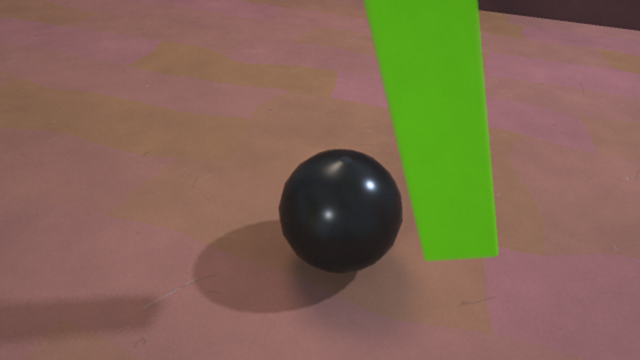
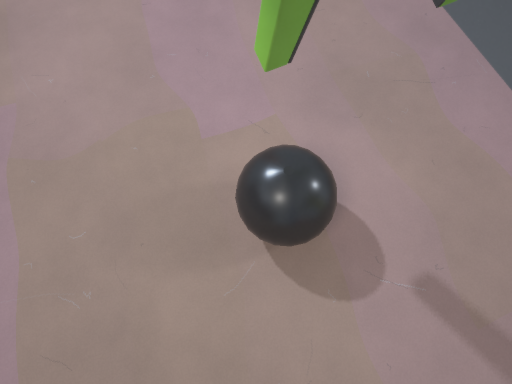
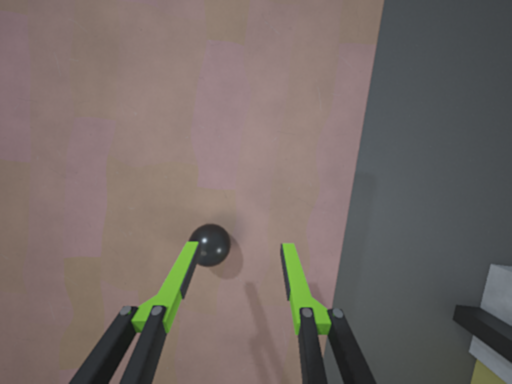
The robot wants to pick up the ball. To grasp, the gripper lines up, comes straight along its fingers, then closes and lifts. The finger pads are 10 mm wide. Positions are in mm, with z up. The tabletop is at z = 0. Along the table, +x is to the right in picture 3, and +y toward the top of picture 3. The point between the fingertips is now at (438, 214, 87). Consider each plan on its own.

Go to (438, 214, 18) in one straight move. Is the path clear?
No.

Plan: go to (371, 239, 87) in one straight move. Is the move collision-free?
Yes.

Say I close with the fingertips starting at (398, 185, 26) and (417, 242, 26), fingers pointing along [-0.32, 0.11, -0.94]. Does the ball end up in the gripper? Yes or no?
No

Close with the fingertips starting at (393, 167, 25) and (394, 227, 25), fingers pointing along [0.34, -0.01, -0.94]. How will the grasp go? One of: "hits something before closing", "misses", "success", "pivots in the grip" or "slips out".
success

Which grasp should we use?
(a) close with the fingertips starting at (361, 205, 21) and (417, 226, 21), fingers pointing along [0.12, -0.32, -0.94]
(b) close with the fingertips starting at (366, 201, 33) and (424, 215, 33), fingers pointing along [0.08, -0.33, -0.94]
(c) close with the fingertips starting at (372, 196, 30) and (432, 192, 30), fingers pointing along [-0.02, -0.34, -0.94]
(c)
